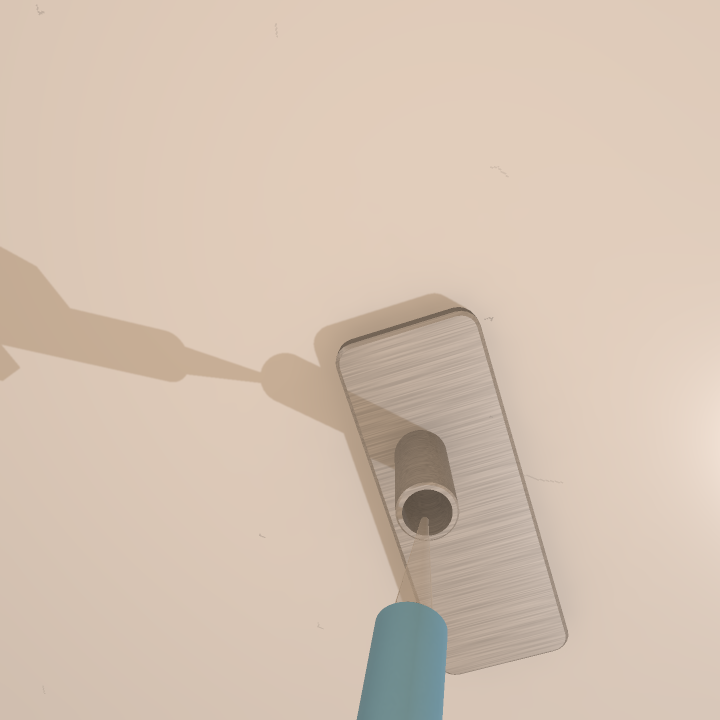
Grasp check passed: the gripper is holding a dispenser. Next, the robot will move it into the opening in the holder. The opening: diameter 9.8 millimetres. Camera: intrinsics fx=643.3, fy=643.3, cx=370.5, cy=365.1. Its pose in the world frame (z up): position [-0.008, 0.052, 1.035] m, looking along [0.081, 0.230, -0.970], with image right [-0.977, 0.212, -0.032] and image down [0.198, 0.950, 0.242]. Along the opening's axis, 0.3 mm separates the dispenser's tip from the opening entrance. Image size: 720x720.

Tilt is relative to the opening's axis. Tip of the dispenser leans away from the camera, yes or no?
No
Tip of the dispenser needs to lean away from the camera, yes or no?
Yes
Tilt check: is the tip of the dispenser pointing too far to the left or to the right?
right
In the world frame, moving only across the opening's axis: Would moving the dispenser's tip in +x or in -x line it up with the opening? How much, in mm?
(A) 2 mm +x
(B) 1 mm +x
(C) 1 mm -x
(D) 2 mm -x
C
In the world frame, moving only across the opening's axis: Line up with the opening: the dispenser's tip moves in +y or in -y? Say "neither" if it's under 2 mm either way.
neither
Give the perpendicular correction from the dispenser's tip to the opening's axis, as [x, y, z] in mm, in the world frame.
[-0.7, -1.2, 0.0]
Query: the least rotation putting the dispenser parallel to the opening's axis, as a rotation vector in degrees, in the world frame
[10, -10, 0]
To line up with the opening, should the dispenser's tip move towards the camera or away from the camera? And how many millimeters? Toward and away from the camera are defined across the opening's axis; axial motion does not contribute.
1 mm towards
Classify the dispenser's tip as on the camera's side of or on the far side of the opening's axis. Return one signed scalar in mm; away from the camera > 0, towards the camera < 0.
1
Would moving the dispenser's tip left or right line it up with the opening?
right
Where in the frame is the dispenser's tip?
[424, 519]
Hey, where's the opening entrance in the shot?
[427, 512]
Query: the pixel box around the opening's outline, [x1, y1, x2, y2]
[402, 489, 452, 535]
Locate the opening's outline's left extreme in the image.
[402, 515]
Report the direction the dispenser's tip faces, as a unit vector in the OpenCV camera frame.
[0.16, -0.43, 0.89]
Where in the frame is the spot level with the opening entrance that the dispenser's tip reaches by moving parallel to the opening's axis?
[424, 518]
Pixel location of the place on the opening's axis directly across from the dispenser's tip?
[427, 513]
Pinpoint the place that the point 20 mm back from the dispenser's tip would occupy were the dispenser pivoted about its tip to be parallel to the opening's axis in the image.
[430, 577]
